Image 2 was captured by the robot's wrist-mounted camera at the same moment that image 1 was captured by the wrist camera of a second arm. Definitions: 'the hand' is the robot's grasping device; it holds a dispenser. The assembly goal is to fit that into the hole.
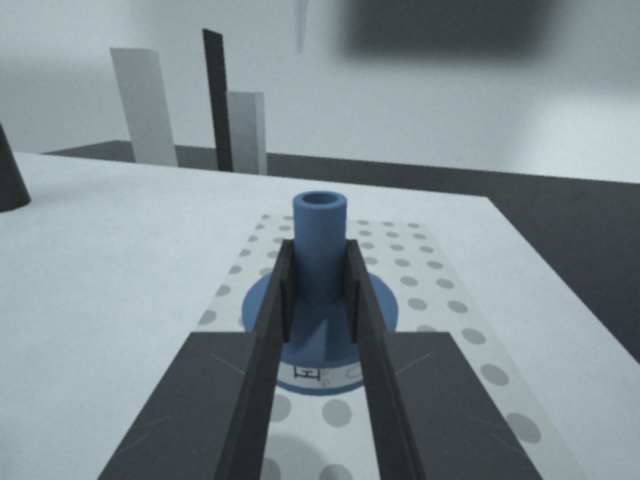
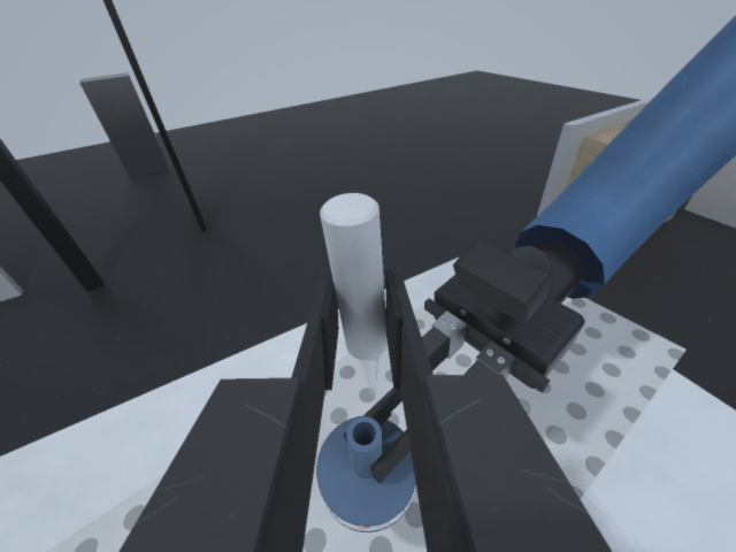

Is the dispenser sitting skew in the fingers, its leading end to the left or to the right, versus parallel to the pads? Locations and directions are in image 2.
Right

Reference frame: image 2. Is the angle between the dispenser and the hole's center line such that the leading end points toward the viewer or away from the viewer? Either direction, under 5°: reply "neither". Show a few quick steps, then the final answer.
If it were straight, the dispenser would be seen about 29° from end-on
It's seen about 29° from end-on
Its tail end leans 29 - 29 = 0°
=> neither

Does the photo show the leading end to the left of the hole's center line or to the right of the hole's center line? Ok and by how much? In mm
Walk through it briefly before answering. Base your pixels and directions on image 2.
Leading end at [373, 395], hole at [364, 433]
Gap along the axis ≈ 41.2 mm
Pushed straight in, it lands at [375, 436]
Its miss has a component of 11.2 px to the right
Scale that way ≈ 1.93 px/mm
Offset = 11.2 / 1.93 = 5.8 mm
=> 5.8 mm right

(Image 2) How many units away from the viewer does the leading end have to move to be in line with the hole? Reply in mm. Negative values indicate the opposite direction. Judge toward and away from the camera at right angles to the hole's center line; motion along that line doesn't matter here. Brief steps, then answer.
Image 2: leading end at [373, 395], hole at [364, 433]
Image 1: leading end at [299, 52], hole at [319, 198]
Let g be the gap along the axis, d the offset away from image 2's camera, and s the offset to the right in image 2
s ≈ 5.8 mm
In image 2 it looks 14.4 mm out along the axis: 0.4 g + 0.91 d - 0.03 s = 14.4
In image 1 it looks 38.1 mm out along the axis: 0.95 g - 0.2 d - 0.25 s = 38.1
Solving: g = 41.2 mm, d = -2.1 mm
=> 2.1

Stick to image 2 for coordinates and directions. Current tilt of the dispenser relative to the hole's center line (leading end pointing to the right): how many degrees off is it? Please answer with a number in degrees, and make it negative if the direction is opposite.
3

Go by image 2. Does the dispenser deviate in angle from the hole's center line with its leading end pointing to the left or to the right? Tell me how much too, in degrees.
3° right
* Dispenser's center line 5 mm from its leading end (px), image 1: [299, 30]
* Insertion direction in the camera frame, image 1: [0.00, 0.89, 0.45]
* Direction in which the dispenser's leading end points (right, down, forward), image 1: [-0.03, 0.91, 0.41]
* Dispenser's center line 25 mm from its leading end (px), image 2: [369, 363]
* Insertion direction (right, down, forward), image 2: [0.03, 0.75, 0.67]
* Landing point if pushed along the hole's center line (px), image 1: [303, 201]
